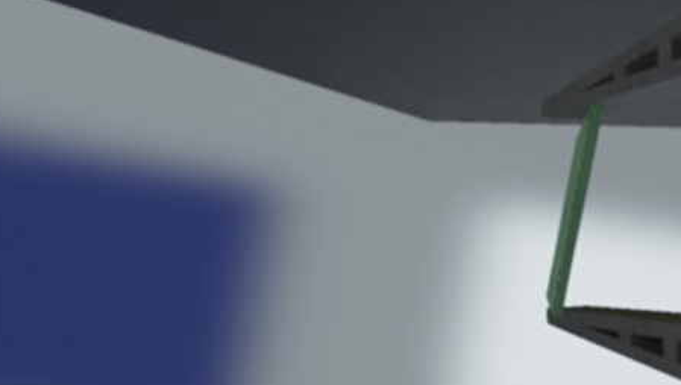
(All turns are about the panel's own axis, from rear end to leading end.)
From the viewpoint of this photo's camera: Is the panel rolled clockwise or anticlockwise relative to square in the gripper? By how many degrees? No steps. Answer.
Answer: 12° clockwise

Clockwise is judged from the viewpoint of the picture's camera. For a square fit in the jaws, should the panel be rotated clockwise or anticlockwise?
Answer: anticlockwise

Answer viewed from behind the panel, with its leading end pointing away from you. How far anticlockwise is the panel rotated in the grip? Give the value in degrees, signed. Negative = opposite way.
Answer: -12

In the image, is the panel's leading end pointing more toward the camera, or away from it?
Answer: away
